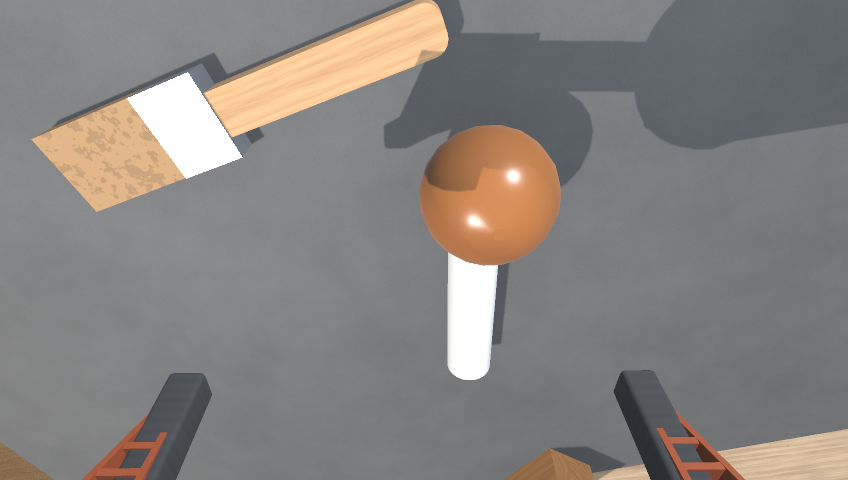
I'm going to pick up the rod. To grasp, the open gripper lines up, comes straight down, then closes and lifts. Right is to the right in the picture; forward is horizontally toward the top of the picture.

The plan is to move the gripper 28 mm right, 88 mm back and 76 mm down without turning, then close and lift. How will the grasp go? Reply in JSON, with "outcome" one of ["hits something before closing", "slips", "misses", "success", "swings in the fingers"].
{"outcome": "misses"}

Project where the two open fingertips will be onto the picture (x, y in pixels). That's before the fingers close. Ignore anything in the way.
[365, 372] and [576, 371]
